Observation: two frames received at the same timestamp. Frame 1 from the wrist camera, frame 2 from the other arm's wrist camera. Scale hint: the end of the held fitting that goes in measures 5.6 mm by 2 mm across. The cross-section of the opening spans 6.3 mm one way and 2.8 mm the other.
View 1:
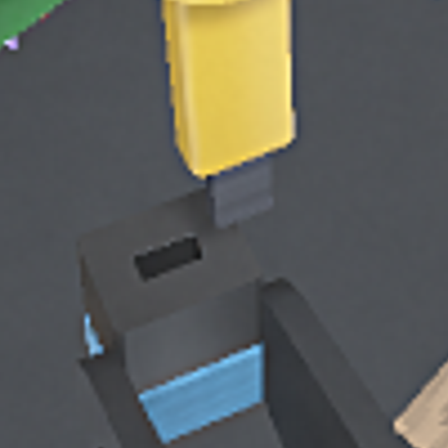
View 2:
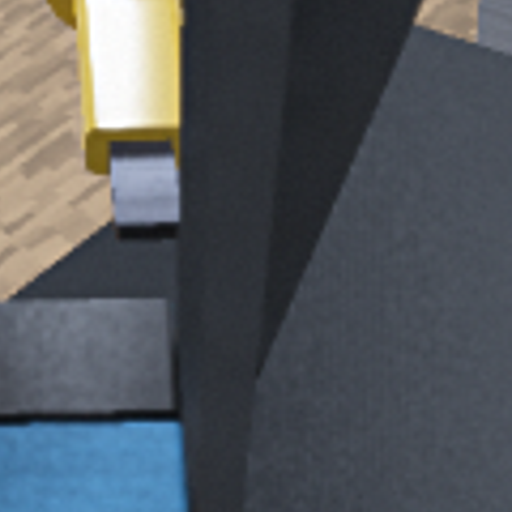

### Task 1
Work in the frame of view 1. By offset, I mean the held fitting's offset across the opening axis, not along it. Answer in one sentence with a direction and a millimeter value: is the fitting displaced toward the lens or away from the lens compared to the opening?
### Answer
It is displaced 1.6 mm toward the lens.
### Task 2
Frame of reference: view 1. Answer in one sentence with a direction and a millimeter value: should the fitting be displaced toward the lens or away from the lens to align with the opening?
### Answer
It should be displaced 1.6 mm away from the lens.
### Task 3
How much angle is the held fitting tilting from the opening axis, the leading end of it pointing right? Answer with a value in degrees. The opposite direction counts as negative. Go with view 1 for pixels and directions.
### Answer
2
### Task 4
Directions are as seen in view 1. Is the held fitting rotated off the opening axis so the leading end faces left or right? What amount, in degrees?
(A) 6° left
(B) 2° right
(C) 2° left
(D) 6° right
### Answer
B
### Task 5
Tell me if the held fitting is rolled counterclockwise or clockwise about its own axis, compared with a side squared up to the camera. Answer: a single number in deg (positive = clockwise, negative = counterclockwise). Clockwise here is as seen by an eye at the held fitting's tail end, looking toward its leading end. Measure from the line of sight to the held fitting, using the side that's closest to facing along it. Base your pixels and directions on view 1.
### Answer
-20
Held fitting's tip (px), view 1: (240, 210)
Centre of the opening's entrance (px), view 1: (168, 256)
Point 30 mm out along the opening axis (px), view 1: (156, 58)
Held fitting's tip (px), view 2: (148, 231)
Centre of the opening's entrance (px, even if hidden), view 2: (81, 349)
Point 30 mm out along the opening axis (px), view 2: (75, 112)
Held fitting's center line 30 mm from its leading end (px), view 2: (128, 19)
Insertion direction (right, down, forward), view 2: [0.03, 0.77, -0.64]
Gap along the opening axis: 9.5 mm
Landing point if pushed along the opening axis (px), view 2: (153, 313)
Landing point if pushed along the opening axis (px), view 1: (241, 268)
